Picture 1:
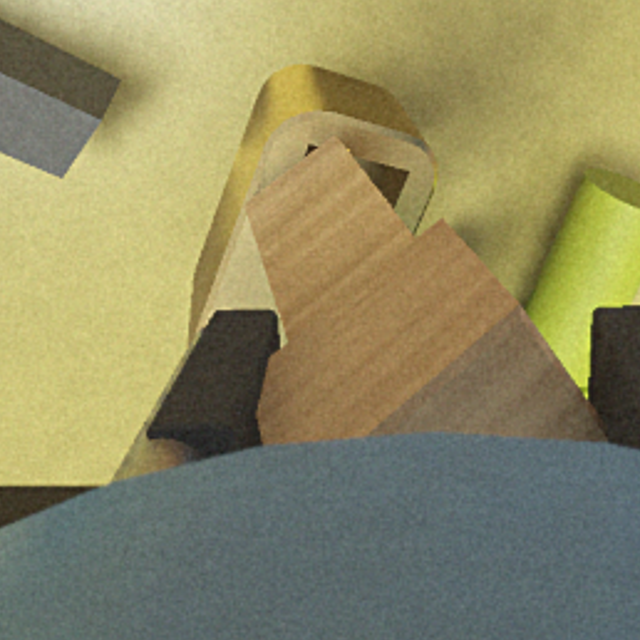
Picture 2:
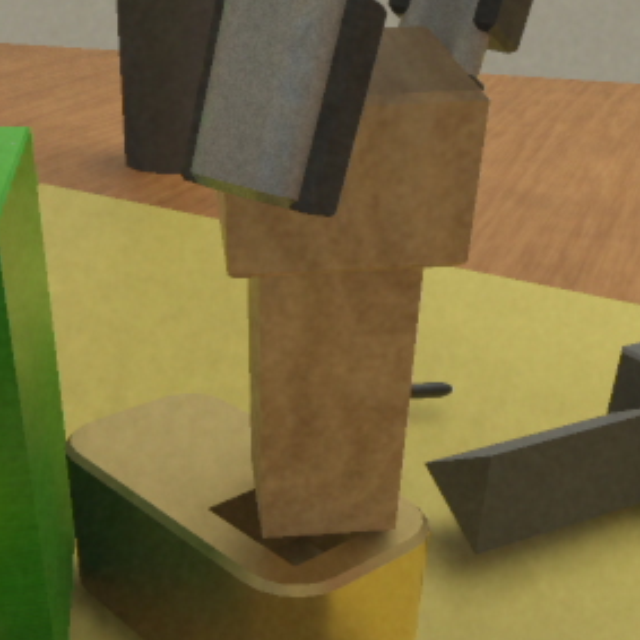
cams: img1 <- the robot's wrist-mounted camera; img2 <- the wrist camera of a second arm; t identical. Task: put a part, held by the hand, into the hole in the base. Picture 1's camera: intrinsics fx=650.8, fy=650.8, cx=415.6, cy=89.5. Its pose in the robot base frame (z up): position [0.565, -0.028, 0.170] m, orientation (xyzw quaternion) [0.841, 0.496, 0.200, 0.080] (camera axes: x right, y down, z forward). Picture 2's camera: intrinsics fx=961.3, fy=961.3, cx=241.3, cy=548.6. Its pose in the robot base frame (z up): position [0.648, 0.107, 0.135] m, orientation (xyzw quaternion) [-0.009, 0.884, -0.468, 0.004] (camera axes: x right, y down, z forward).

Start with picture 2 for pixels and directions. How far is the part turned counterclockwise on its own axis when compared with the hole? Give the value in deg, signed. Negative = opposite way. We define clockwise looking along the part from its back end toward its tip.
-35
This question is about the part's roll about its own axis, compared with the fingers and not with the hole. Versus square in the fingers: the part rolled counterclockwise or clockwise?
counterclockwise
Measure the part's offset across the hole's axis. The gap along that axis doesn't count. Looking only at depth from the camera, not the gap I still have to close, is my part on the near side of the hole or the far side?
It's on the far side.
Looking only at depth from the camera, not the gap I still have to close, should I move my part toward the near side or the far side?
Toward the near side.
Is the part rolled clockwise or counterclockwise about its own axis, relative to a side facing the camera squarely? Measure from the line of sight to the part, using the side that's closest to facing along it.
counterclockwise
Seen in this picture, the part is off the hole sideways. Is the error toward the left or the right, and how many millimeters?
Toward the right, 4 mm
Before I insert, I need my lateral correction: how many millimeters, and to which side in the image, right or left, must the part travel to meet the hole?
4 mm, left
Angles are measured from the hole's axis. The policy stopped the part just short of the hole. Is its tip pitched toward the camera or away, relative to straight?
Its tip is pitched away from the camera.
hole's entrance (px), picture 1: (341, 205)
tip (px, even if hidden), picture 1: (320, 204)
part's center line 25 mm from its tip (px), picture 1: (353, 263)
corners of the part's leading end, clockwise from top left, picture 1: (247, 203), (333, 137), (387, 206), (308, 269)
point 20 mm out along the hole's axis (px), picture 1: (357, 254)
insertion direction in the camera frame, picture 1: [-0.26, -0.33, 0.91]
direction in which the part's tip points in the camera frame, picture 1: [-0.38, -0.29, 0.88]
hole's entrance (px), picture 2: (299, 513)
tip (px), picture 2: (319, 495)
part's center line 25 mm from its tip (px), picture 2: (324, 381)
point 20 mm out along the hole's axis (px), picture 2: (303, 417)
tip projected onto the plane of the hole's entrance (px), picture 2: (319, 503)
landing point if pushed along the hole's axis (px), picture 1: (319, 200)
